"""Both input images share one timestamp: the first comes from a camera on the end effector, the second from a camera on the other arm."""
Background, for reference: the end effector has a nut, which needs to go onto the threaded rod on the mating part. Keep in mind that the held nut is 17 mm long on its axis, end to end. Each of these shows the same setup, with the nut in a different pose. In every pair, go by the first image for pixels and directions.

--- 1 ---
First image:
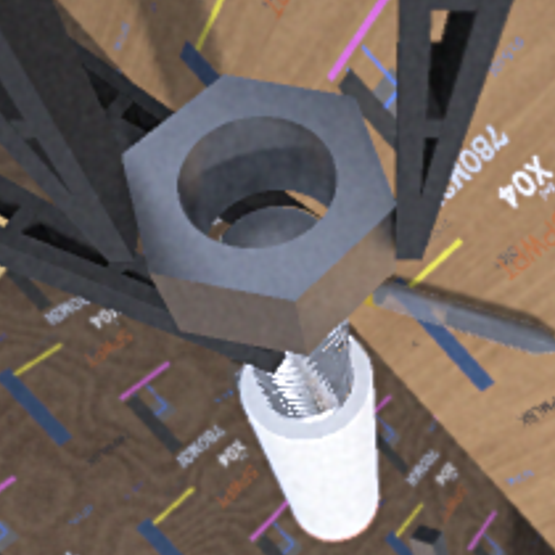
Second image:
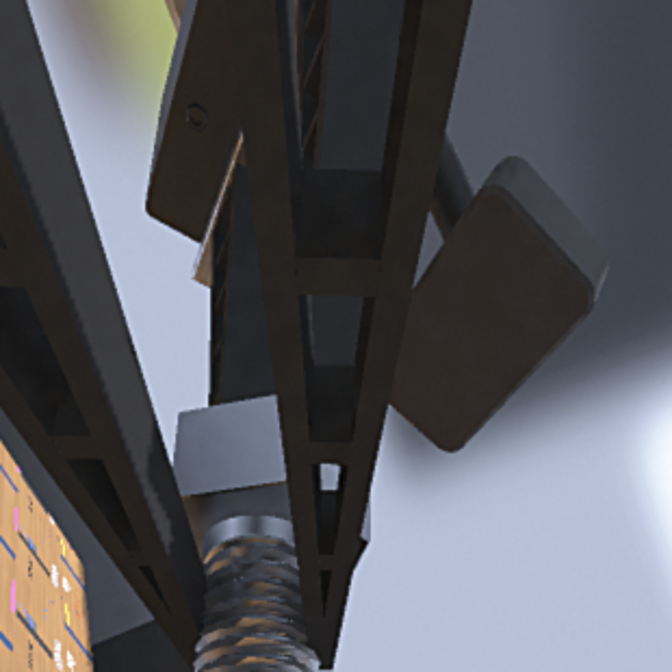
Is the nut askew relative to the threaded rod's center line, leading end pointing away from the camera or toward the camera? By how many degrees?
0°
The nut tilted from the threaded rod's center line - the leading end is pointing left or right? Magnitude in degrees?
0°
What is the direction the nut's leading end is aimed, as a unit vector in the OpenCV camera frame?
[0.00, 0.41, 0.91]

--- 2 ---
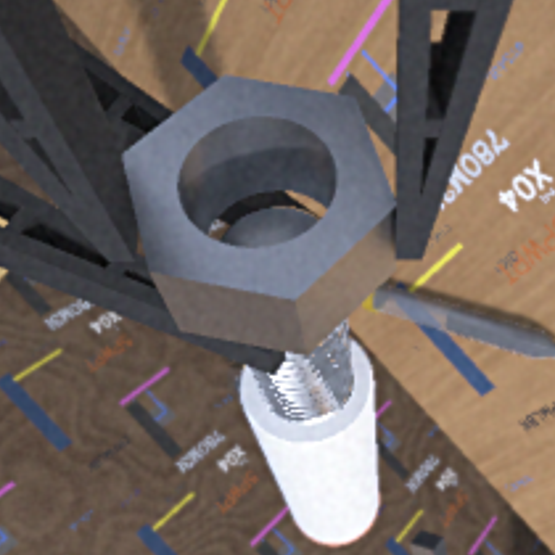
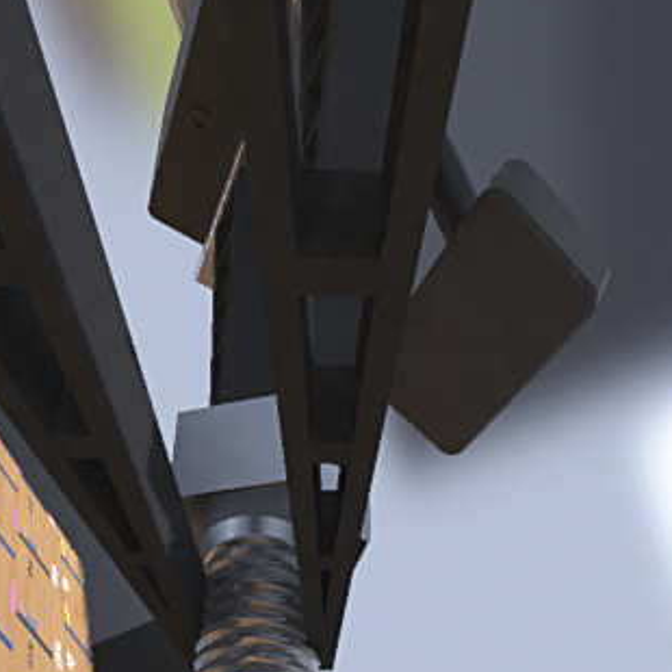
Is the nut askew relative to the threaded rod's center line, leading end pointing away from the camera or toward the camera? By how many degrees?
0°
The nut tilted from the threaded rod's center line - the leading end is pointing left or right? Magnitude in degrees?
0°
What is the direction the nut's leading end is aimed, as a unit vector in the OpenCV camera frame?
[-0.01, 0.41, 0.91]

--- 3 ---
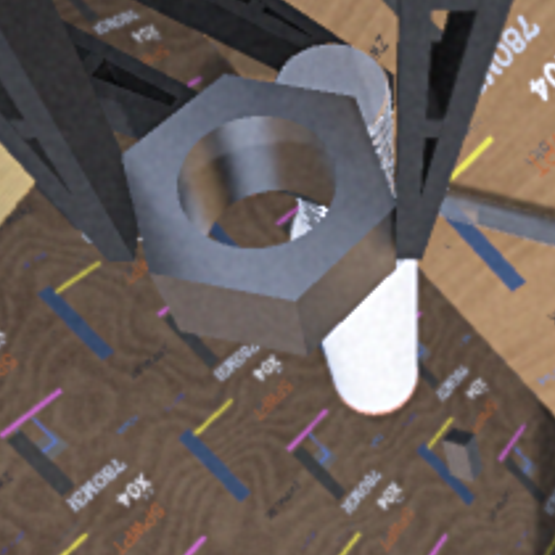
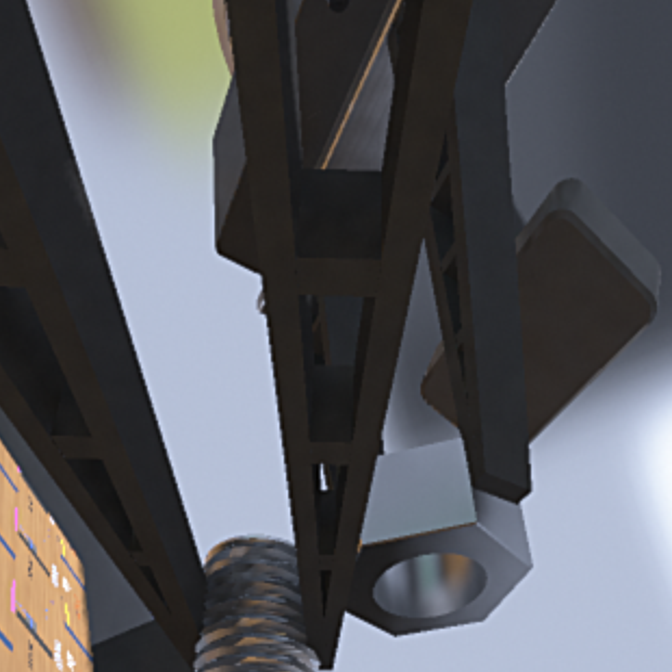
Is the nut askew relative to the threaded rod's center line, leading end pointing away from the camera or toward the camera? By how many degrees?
Toward, 4°
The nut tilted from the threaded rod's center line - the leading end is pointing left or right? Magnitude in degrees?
Left, 3°
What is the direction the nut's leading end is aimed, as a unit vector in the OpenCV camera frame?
[0.00, 0.41, 0.91]

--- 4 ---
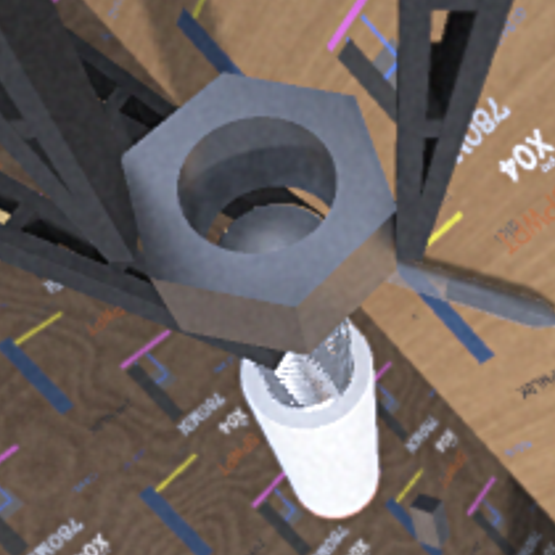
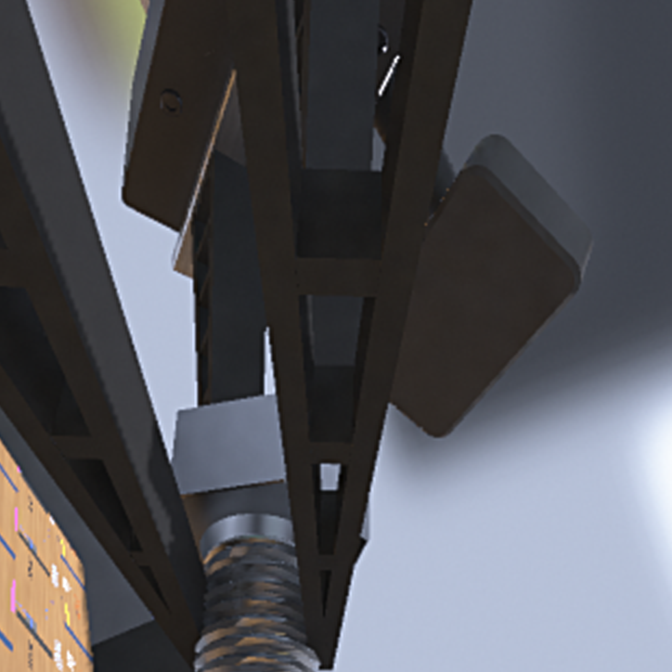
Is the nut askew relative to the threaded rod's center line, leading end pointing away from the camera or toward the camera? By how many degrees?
0°
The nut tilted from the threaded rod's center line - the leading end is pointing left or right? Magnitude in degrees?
0°
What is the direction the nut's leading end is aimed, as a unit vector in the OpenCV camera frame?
[0.00, 0.36, 0.93]
